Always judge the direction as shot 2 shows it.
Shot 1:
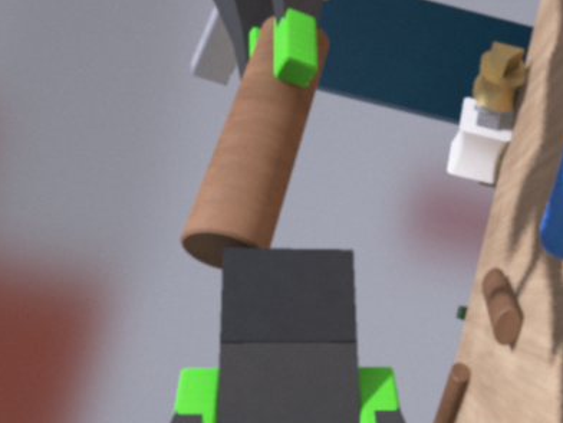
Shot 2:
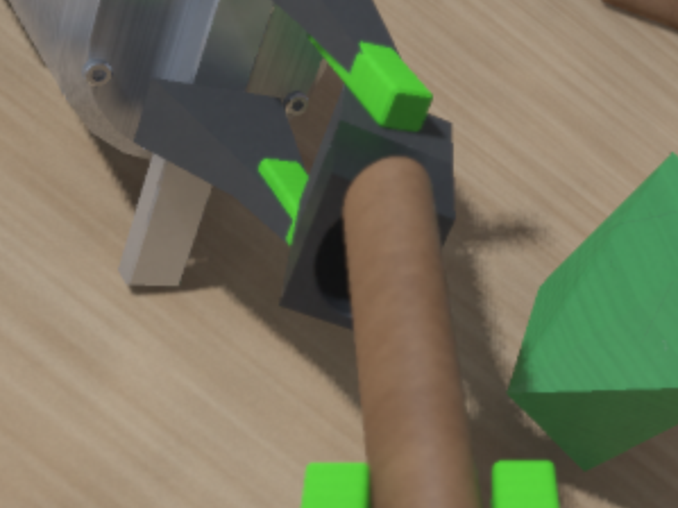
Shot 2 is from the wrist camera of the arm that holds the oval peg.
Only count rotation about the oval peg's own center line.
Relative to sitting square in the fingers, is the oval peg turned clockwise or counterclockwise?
clockwise
